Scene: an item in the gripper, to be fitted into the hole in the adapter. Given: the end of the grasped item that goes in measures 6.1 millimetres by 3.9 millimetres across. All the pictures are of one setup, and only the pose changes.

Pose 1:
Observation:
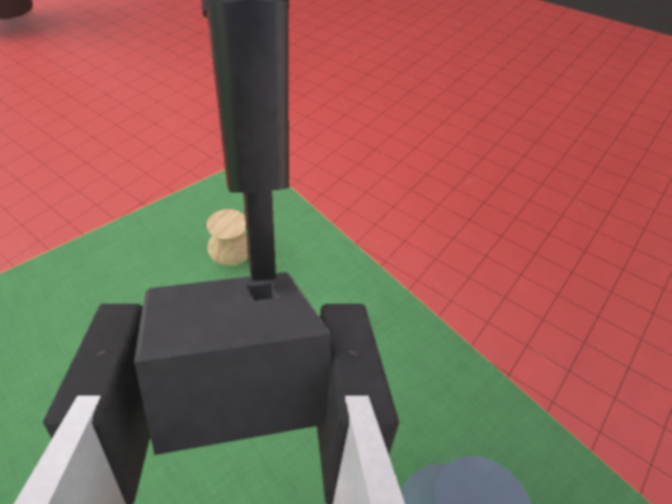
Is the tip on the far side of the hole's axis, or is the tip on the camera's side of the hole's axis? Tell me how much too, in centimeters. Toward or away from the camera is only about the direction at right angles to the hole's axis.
0.00 cm
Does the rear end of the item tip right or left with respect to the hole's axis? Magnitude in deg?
0°
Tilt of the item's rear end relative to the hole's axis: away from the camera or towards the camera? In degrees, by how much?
1° away
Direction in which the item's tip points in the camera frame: [0.05, 0.91, 0.41]
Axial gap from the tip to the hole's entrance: 0.30 cm

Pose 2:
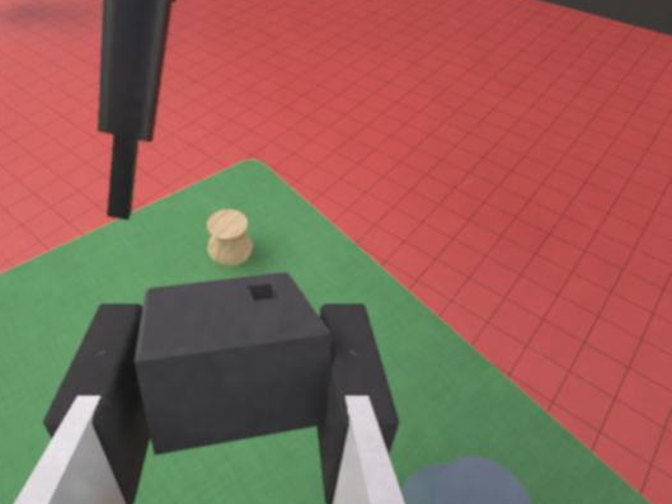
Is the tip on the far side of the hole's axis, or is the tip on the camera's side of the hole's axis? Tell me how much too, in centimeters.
1.85 cm to the far side
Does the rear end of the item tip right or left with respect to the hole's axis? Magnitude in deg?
15° right
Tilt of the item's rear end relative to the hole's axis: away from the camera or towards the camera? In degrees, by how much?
0°
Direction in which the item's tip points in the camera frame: [-0.21, 0.91, 0.36]
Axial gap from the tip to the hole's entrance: 1.04 cm

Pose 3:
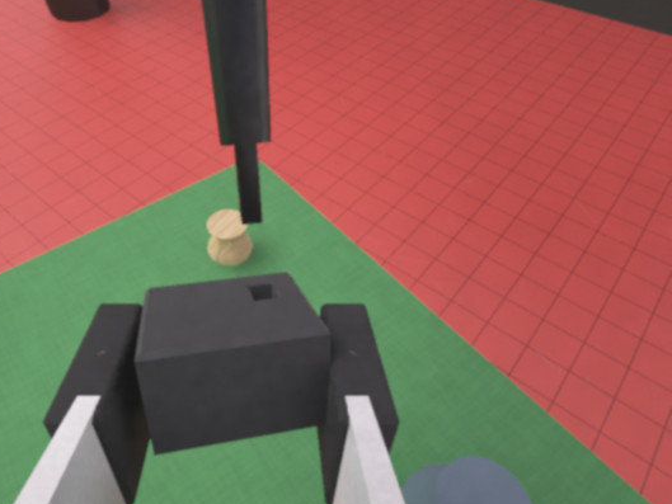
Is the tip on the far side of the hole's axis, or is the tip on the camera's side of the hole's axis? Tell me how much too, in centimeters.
1.50 cm to the far side
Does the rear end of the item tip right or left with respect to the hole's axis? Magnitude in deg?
1° left
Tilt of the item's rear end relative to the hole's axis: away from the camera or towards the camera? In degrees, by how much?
1° towards
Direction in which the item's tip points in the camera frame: [0.07, 0.90, 0.44]
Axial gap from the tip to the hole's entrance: 0.80 cm

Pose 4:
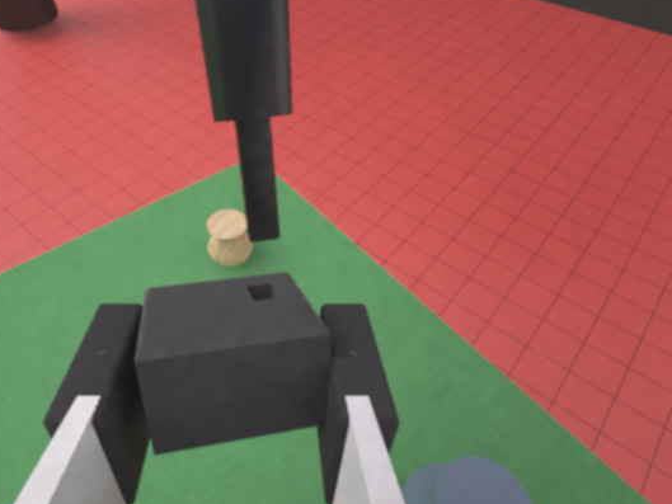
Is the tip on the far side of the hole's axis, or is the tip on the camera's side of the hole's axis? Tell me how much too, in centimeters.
1.04 cm to the camera's side
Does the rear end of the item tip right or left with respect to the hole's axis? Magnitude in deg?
3° left
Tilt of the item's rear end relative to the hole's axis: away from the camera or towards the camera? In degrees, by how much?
0°
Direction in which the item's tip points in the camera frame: [0.09, 0.90, 0.42]
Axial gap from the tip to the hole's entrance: 1.26 cm

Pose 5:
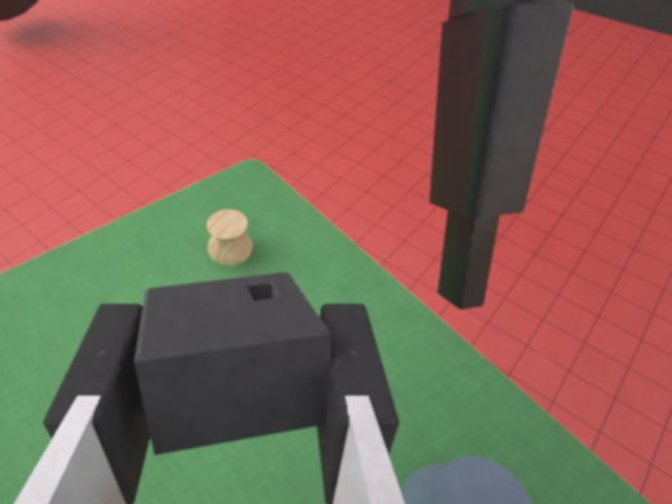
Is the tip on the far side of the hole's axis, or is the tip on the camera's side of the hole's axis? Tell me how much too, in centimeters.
0.06 cm to the camera's side
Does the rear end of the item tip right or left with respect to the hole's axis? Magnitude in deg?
1° left
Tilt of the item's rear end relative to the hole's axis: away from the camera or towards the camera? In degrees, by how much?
1° towards
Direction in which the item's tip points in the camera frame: [0.06, 0.90, 0.43]
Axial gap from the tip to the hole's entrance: 0.02 cm

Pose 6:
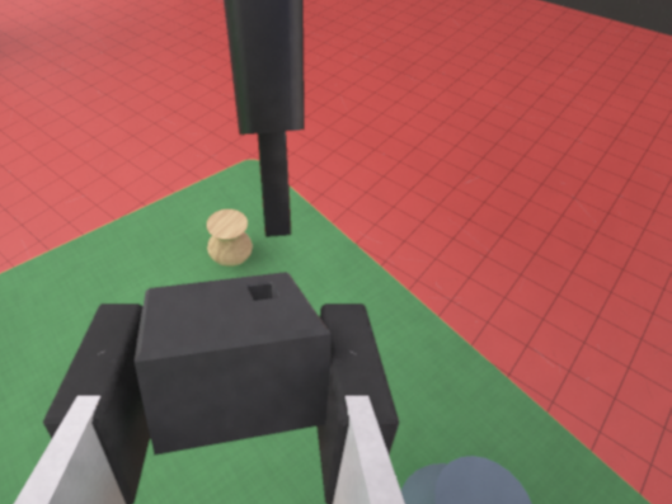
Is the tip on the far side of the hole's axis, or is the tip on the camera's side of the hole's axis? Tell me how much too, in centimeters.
0.18 cm to the camera's side
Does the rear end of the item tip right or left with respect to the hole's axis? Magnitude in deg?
2° left
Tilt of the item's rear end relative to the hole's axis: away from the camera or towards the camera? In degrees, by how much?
2° away
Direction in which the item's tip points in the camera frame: [0.07, 0.92, 0.39]
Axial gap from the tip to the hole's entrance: 1.04 cm

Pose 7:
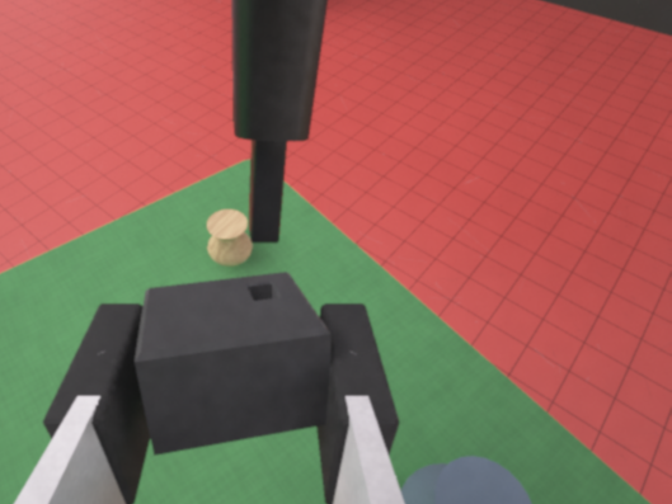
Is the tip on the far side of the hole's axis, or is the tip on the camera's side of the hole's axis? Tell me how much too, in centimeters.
0.58 cm to the camera's side
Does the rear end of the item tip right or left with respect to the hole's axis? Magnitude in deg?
6° right
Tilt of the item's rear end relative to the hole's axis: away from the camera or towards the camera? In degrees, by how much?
10° towards
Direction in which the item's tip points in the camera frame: [-0.06, 0.82, 0.57]
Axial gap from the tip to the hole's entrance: 1.14 cm

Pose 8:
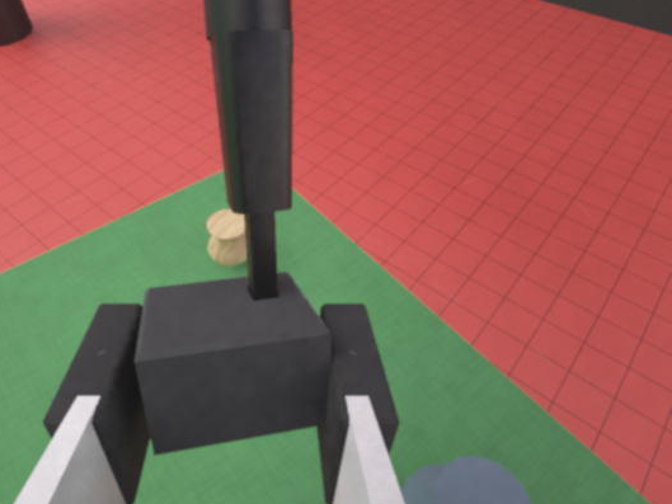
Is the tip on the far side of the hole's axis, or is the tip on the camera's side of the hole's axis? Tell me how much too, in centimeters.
0.00 cm
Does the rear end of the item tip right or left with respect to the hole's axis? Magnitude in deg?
0°
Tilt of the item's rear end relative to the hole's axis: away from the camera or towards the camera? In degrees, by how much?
0°
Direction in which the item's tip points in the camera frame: [0.05, 0.91, 0.42]
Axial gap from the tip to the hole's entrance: 0.02 cm
